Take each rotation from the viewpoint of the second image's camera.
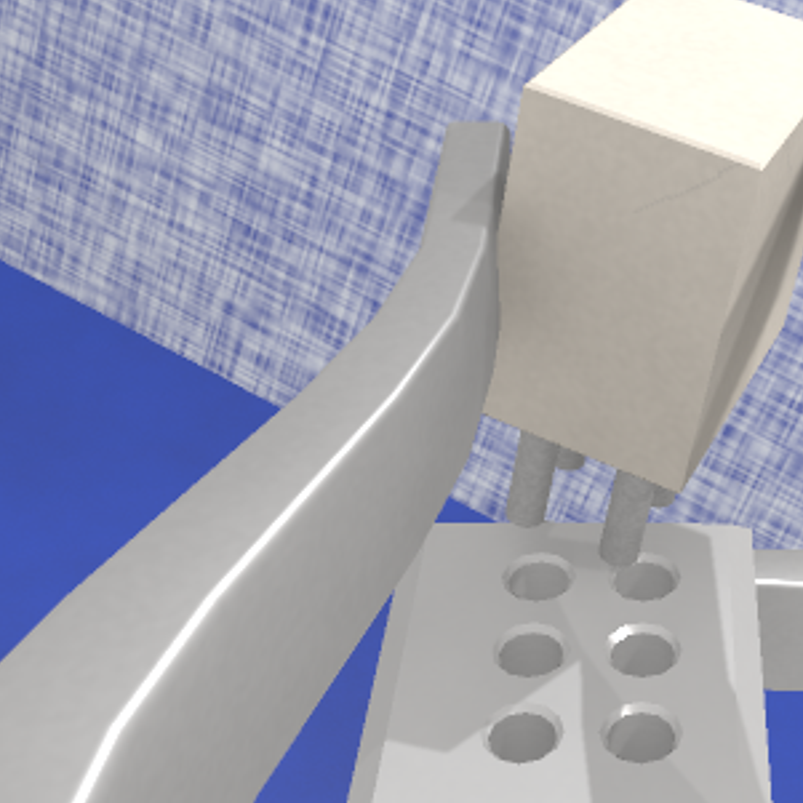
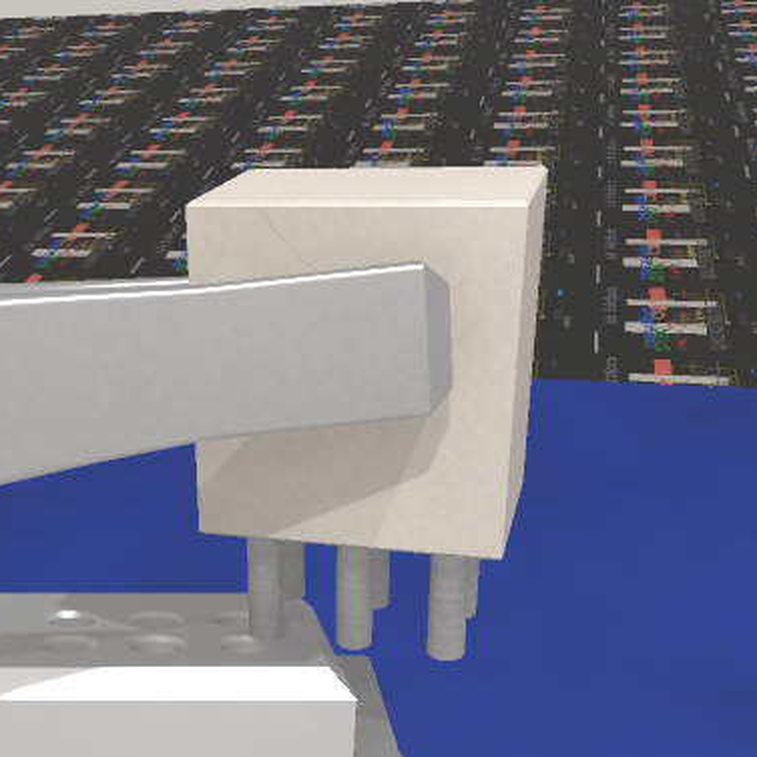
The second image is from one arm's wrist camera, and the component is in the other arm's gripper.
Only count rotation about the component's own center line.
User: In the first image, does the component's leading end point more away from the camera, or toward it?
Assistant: Away
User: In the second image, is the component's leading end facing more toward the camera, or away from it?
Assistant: Away
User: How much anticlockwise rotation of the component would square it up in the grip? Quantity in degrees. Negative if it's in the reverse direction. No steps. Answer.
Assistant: 21
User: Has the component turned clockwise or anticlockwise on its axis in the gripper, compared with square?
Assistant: Clockwise
